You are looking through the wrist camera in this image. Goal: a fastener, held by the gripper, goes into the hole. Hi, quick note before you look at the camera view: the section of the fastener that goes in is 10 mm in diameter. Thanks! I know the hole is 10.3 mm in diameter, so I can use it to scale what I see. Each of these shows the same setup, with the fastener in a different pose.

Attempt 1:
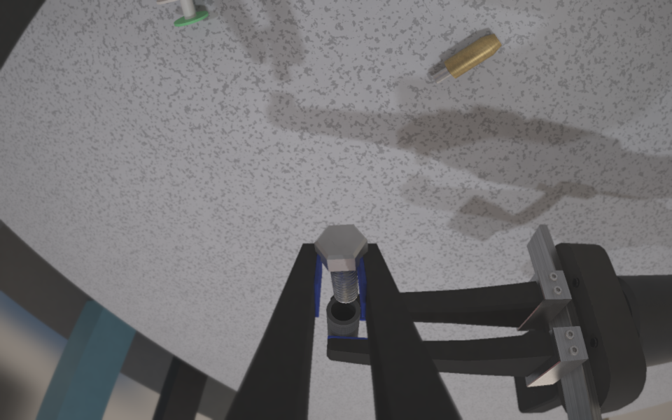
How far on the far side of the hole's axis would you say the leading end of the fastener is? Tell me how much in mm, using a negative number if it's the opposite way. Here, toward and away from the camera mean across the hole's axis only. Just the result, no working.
+2
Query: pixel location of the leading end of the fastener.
(346, 293)
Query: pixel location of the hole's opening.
(343, 309)
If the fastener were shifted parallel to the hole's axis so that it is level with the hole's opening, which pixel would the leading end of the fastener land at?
(345, 305)

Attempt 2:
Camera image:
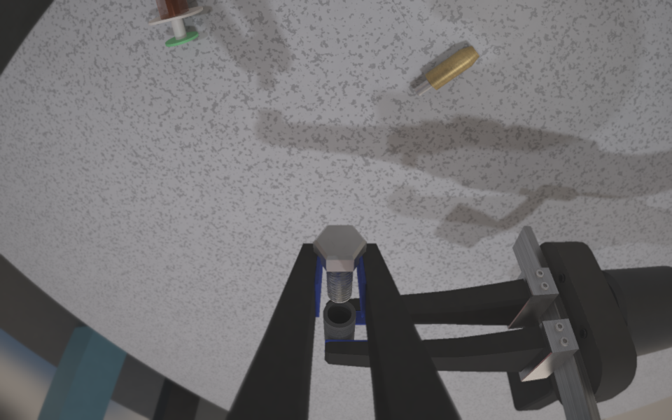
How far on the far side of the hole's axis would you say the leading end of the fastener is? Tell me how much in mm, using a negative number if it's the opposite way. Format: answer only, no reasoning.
0
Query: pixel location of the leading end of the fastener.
(339, 293)
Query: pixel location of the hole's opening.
(339, 313)
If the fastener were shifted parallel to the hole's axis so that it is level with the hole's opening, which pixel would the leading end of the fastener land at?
(339, 313)

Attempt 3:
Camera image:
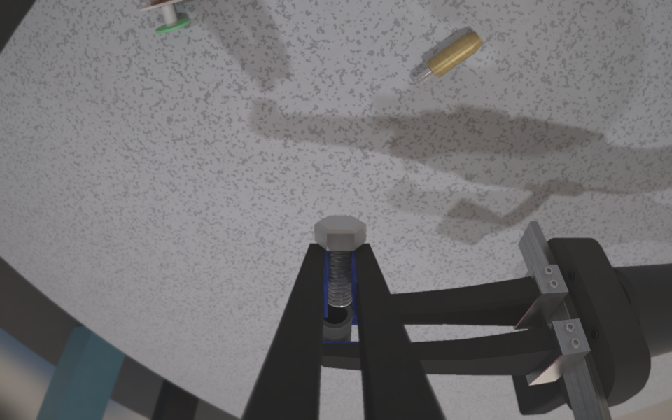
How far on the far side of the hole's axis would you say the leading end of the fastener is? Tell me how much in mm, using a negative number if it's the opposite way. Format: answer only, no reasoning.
0
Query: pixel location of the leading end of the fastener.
(339, 300)
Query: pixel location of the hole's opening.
(334, 312)
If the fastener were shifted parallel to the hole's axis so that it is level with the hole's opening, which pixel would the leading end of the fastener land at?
(339, 313)

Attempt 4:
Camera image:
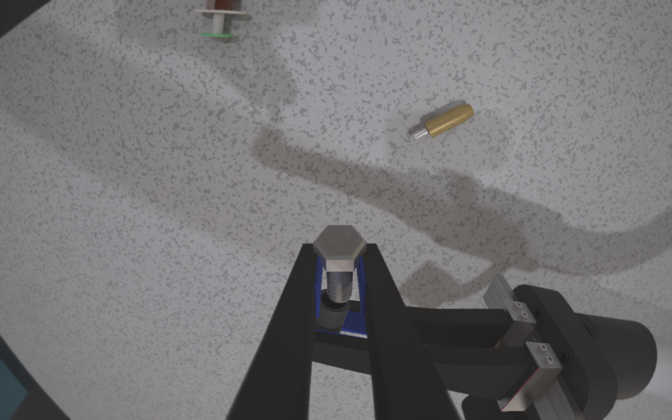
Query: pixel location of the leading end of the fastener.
(339, 293)
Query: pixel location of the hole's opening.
(333, 300)
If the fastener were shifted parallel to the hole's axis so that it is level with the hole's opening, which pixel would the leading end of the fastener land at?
(337, 300)

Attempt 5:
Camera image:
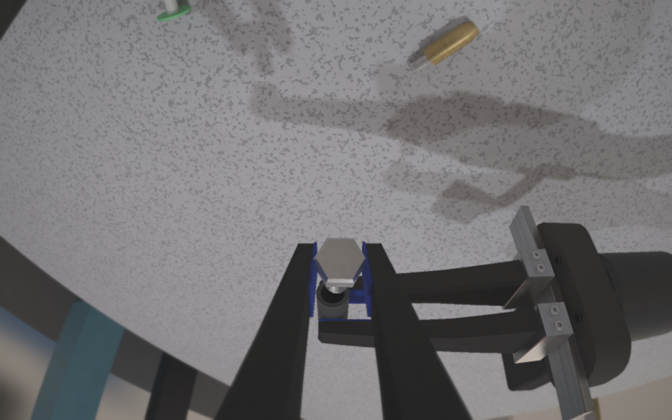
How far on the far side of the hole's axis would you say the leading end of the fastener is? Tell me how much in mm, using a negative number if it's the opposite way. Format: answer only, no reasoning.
0
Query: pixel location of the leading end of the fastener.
(336, 282)
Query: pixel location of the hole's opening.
(332, 292)
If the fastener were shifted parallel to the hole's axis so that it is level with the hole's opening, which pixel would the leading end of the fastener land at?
(336, 291)

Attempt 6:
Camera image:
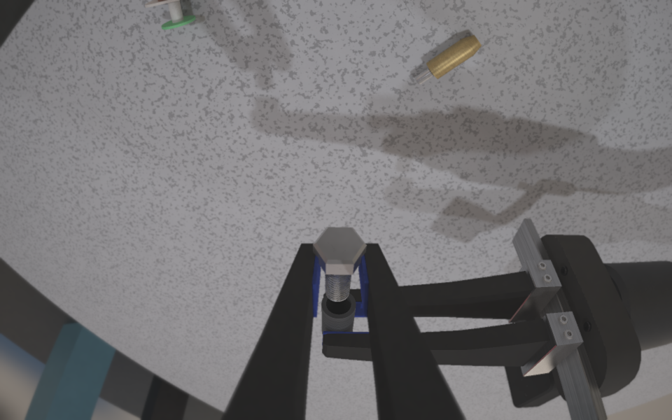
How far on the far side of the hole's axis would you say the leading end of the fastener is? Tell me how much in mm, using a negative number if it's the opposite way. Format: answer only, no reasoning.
+1
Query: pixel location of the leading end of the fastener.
(337, 291)
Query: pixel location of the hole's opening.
(338, 303)
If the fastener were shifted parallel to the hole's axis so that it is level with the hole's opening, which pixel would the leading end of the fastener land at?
(336, 300)

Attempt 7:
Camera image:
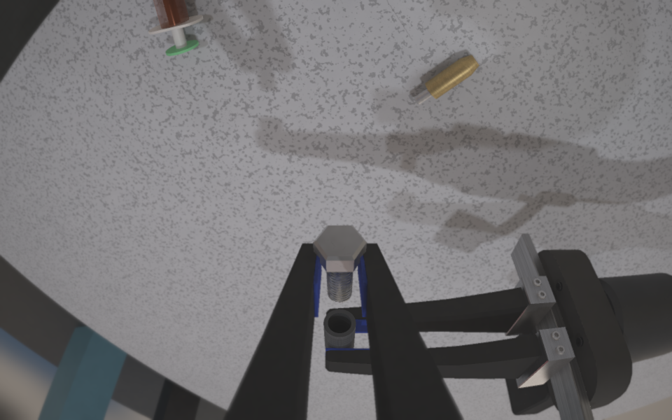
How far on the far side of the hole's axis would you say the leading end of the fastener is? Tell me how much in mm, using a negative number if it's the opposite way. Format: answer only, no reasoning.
+2
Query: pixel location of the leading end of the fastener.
(339, 293)
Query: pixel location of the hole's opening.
(339, 322)
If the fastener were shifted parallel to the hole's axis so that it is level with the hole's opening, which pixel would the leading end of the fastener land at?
(339, 319)

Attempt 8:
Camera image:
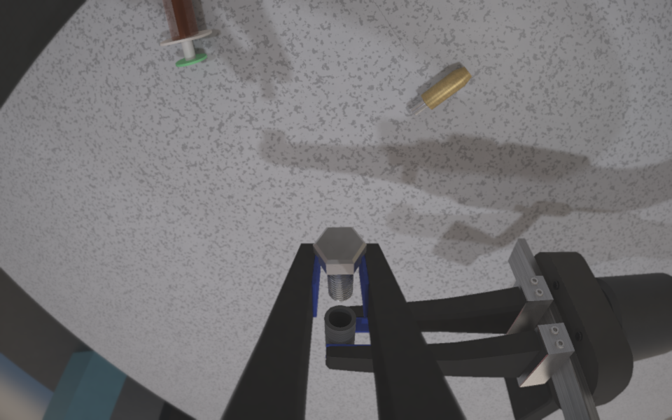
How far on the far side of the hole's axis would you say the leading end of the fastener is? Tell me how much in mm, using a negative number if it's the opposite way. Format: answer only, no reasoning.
-2
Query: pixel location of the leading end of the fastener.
(340, 291)
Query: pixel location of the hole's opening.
(340, 317)
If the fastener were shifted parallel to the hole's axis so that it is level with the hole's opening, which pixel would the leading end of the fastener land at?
(340, 321)
